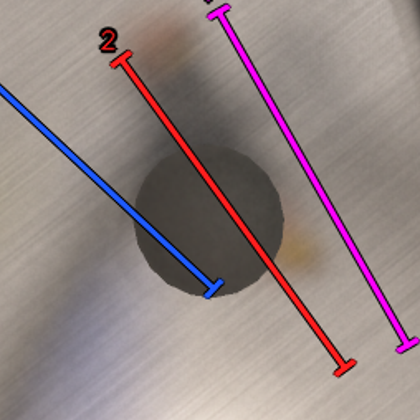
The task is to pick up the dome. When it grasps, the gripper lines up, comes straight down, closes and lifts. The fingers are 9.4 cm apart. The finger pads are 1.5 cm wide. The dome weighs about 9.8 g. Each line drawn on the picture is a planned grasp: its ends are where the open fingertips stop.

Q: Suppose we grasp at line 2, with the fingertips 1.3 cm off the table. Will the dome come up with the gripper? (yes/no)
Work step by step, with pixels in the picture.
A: Open fingertips: [121, 59] and [345, 367]
Way in: clear.
The fingers overlap it by 0.7 cm from their tips.
They meet a corner or a slope.
That's too steep for friction to hold.
Answer: no
